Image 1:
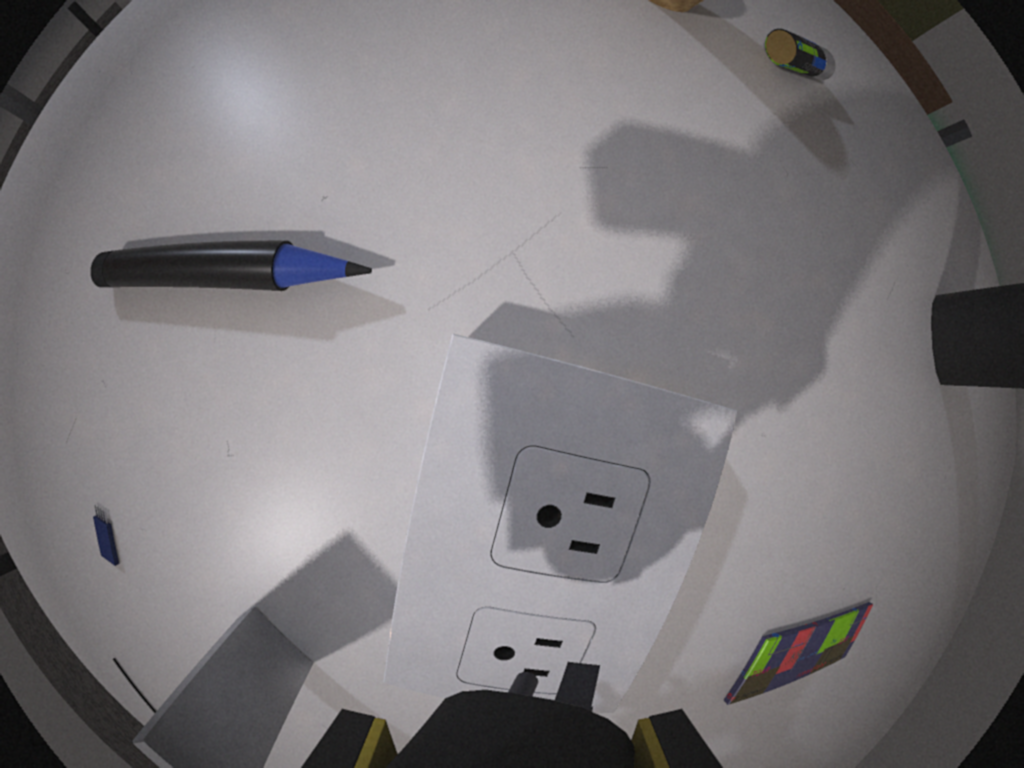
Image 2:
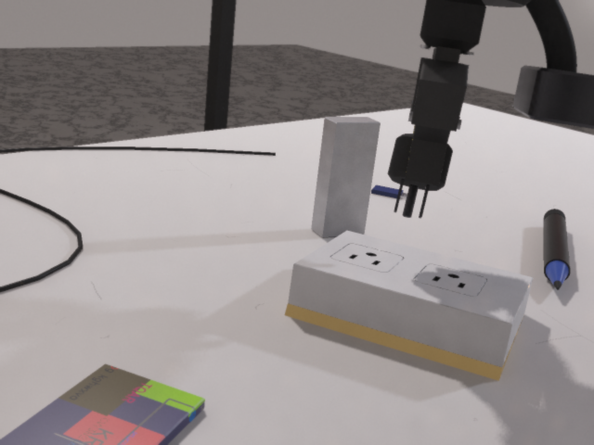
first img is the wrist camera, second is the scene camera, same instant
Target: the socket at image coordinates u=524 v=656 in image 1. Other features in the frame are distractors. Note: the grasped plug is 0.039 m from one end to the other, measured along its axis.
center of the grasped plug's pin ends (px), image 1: (556, 683)
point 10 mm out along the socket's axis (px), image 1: (527, 679)
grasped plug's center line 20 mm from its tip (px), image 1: (527, 753)
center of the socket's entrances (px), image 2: (367, 257)
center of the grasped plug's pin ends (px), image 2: (407, 215)
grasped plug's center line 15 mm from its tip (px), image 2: (414, 187)
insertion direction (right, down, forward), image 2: [-0.13, 0.95, 0.28]
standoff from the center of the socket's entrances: 26.8 mm
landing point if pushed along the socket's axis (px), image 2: (398, 265)
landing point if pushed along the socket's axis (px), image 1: (541, 613)
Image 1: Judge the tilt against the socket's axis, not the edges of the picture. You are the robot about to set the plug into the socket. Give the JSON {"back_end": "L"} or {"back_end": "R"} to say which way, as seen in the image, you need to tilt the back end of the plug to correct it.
{"back_end": "R"}
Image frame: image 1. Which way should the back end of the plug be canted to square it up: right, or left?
It should be canted right.
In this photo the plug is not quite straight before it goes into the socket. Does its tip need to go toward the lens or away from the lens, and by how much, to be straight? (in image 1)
Toward the lens, 6°
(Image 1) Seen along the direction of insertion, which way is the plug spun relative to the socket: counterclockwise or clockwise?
It's spun counterclockwise.
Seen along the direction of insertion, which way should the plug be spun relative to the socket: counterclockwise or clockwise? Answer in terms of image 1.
It should be spun clockwise.
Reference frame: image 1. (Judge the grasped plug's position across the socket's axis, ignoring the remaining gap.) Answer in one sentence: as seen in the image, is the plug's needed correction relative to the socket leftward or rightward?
Its needed correction is leftward.
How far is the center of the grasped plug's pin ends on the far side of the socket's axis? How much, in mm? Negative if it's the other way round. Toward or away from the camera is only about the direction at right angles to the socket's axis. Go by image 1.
-15.4
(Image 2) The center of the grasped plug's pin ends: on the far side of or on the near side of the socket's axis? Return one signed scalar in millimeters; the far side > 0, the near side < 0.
-4.3
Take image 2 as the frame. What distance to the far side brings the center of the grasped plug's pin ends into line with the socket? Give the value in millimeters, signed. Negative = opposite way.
4.3
